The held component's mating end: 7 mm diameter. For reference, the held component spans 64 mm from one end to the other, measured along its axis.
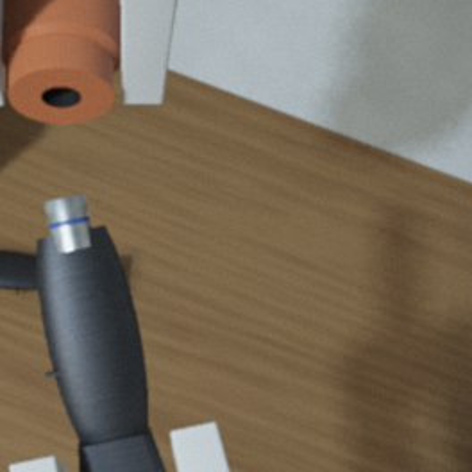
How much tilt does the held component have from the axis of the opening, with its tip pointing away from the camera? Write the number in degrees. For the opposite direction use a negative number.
-23
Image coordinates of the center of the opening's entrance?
x=61, y=97
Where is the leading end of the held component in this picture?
x=64, y=198
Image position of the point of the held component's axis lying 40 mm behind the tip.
x=112, y=429
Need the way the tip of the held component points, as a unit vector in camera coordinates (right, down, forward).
[-0.20, -0.98, -0.04]
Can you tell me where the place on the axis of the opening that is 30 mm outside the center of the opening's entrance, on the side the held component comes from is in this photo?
x=59, y=255
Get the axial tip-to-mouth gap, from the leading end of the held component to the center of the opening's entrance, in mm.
19.8 mm
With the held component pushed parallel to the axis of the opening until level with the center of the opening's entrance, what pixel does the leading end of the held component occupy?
x=65, y=96
